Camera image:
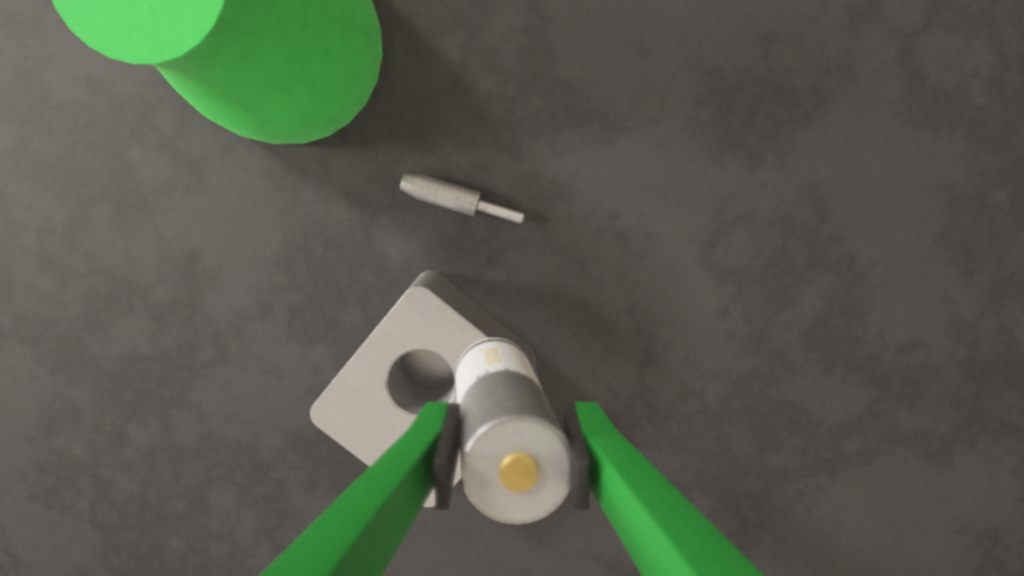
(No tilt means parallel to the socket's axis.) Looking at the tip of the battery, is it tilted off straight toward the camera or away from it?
Away
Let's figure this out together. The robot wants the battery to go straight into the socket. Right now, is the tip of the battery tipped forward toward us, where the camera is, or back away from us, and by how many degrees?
Back away from us, 4 degrees.
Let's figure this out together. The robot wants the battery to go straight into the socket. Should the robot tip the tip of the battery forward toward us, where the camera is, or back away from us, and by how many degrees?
Forward toward us, 4 degrees.
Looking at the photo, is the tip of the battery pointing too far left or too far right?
It's pointing too far left.
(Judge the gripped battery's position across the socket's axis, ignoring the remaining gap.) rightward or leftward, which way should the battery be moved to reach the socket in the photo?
leftward
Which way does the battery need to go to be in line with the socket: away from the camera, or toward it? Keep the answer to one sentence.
It needs to go away from the camera.
